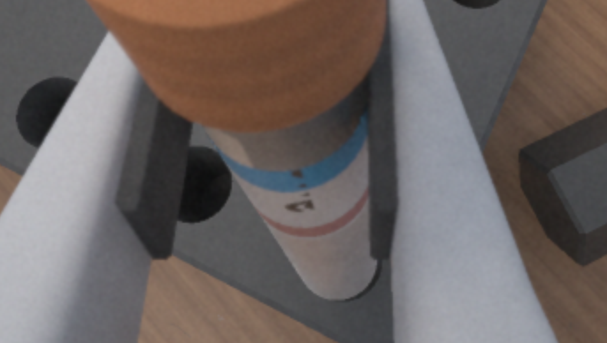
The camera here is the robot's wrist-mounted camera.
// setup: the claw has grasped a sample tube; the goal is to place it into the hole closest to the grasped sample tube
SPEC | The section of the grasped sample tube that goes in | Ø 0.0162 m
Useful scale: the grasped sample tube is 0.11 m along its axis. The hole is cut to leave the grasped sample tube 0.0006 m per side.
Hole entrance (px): (342, 259)
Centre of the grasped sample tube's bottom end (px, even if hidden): (337, 259)
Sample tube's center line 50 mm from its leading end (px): (314, 187)
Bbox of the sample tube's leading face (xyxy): [302, 223, 373, 296]
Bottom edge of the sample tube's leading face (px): (336, 296)
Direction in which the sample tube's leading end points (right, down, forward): [0.05, 0.47, 0.88]
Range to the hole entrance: 15.1 cm
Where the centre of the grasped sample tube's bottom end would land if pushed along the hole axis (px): (338, 259)

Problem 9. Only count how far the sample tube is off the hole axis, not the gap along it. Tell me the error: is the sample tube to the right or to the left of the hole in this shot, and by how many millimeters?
To the left, 1.0 millimeters

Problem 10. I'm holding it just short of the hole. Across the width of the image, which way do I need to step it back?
To the right.

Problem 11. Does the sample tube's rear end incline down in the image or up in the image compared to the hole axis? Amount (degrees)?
Up, 10 degrees

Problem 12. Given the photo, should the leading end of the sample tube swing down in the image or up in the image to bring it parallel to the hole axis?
Up

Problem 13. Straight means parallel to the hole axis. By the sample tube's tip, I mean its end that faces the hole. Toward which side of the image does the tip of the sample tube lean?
Right

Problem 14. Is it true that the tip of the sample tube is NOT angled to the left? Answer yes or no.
yes
